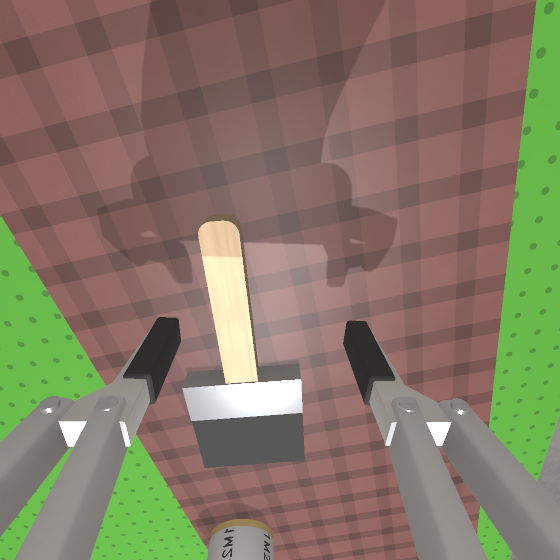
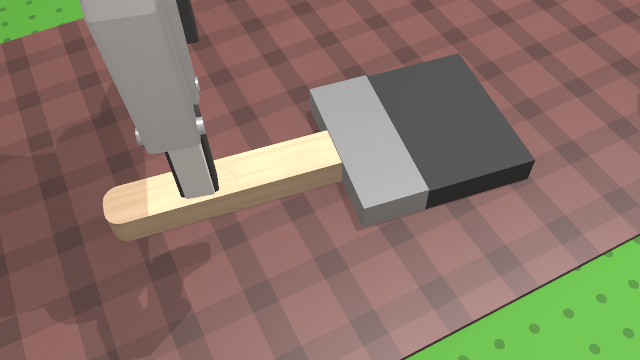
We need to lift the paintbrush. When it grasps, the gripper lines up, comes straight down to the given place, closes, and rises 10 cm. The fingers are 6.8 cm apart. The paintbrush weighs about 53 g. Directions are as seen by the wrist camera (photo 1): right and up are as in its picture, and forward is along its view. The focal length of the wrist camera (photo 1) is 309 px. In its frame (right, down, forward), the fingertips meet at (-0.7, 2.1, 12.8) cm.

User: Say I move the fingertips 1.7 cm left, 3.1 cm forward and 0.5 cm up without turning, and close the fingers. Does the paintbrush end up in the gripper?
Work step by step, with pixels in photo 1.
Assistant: Open fingertips: (167, 310) and (300, 313)
Their height above the table: 0.6 cm
Way in: clear.
The fingers overlap it by 0.6 cm from their tips.
Width at the pads: 1.8 cm
Once gripped, the pads press on it about 5° from head-on.
Weight: about 53 g
Center of mass: (244, 387), 5.2 cm horizontally from the middle of where it's gripped
The pads can hold that.
Answer: Yes

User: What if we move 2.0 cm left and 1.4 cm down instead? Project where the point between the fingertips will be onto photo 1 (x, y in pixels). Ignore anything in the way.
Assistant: (214, 364)
